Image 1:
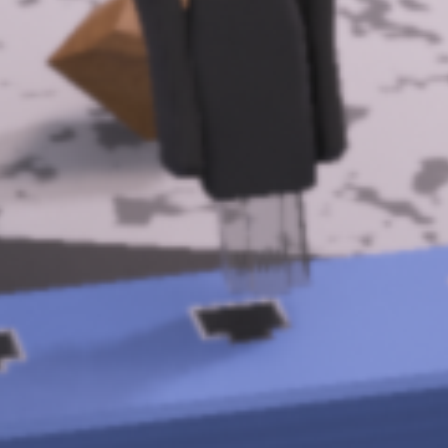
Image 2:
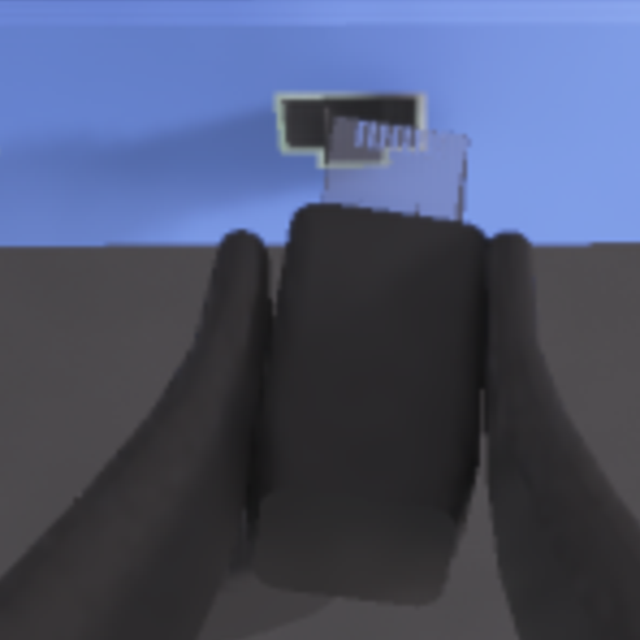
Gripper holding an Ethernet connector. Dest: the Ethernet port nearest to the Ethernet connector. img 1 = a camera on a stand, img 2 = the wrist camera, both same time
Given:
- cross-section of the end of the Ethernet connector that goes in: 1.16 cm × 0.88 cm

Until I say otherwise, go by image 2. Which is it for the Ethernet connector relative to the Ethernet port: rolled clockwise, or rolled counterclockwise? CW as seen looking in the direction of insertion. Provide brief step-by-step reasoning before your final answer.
Across its tip, its midline runs from (331, 144) to (463, 163)
Matched to the Ethernet port, that would run from (331, 151) to (464, 156)
So it's rolled about 8° clockwise
So: clockwise
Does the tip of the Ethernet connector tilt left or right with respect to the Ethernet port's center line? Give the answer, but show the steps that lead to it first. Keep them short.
Tip at (397, 154)
30 mm back along its center line: (370, 399)
If it were straight, that would be at (393, 455)
The difference has a component of 24.9 px left
At about 13.12 px/mm, that's 24.9 / 13.12 = 1.9 mm
Its back end leans asin(1.9 / 30) = 4° that way, so its tip points right
So: right
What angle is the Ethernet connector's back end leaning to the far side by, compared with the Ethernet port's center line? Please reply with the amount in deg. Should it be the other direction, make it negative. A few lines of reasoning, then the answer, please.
If it were straight, the Ethernet connector would be seen about 51° from end-on
It's seen about 38° from end-on
Its back end leans 51 - 38 = 13° to the near side, so its tip points to the far side
So: -13
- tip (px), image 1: (267, 283)
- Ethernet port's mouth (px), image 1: (240, 318)
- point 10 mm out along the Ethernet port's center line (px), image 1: (242, 258)
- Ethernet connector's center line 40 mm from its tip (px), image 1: (241, 15)
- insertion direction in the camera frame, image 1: [0.04, 0.91, 0.41]
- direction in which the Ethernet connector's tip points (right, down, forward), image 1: [0.12, 0.97, 0.19]
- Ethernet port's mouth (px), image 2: (351, 123)
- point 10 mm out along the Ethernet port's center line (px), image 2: (348, 212)
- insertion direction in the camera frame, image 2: [0.00, -0.81, 0.59]
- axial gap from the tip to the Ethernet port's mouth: 4.6 mm
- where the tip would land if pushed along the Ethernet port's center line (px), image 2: (398, 113)
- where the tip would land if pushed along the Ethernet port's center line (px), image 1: (266, 310)
